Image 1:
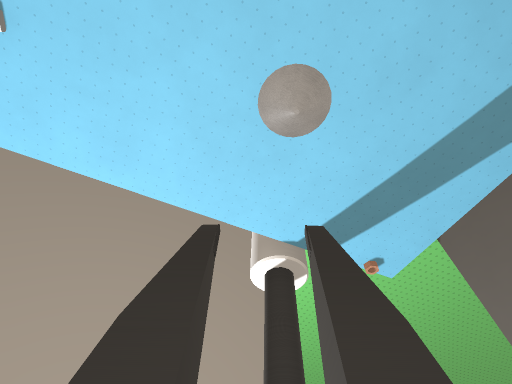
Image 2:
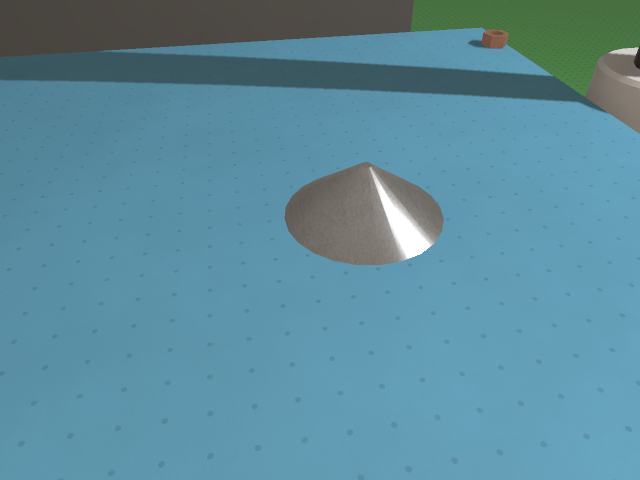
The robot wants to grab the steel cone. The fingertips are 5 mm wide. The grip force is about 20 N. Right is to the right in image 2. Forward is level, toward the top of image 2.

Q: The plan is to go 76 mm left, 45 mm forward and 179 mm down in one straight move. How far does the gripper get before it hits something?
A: All the way
